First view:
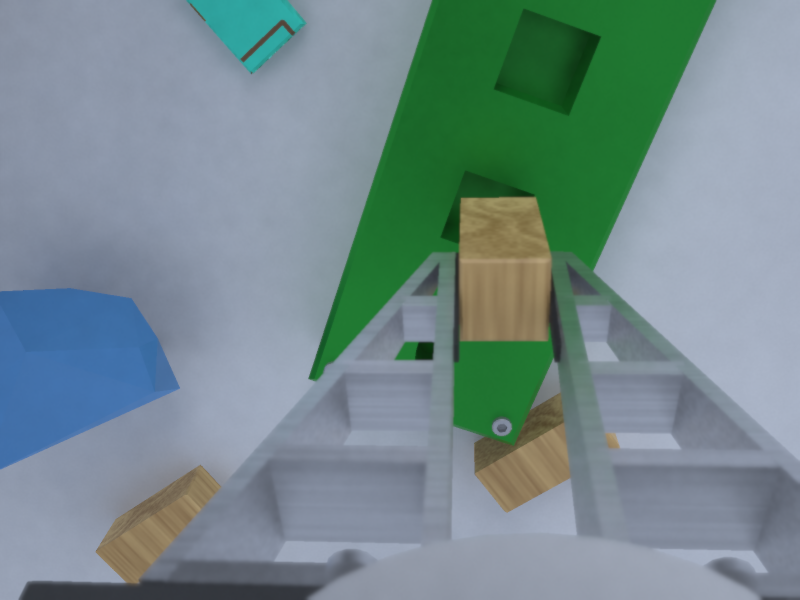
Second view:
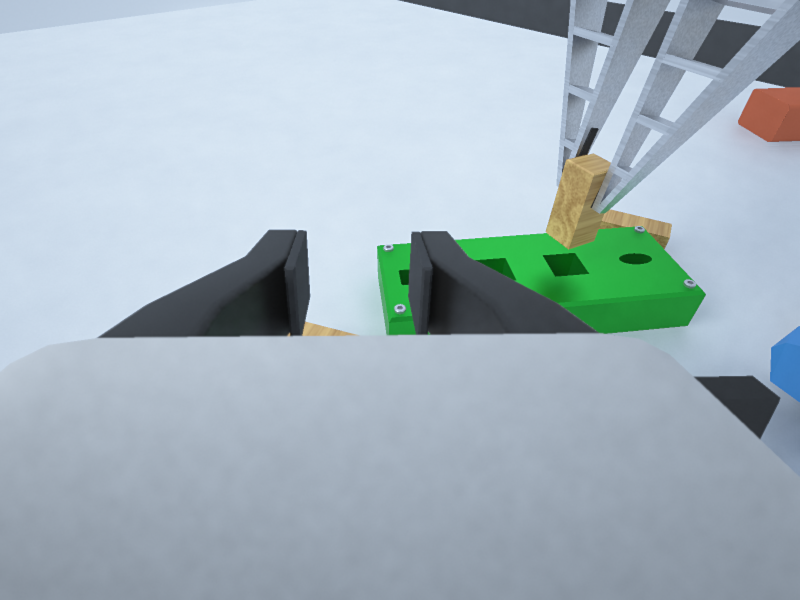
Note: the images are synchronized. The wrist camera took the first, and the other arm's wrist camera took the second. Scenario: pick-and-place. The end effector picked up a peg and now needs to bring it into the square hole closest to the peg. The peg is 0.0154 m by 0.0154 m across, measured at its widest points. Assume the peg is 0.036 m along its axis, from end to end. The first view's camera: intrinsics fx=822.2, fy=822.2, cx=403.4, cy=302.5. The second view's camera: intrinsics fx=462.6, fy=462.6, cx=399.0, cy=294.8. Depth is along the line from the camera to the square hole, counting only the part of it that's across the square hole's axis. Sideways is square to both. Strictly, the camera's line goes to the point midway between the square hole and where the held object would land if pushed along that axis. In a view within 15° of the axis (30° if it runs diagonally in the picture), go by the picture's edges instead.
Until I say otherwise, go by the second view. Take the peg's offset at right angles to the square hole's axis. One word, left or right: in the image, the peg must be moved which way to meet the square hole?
right
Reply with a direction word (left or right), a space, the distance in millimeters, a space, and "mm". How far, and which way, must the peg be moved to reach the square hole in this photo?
right 1.9 mm
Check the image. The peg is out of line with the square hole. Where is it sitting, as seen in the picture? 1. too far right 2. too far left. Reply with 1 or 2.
2
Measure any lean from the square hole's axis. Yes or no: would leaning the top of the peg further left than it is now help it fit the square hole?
yes
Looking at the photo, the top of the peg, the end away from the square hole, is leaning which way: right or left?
right
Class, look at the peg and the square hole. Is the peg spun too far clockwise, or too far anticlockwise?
anticlockwise
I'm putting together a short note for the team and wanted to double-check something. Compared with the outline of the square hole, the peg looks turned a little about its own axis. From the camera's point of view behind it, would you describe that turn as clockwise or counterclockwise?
Counterclockwise
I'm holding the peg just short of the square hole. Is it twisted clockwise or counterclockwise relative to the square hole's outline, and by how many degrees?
Counterclockwise, 20 degrees.
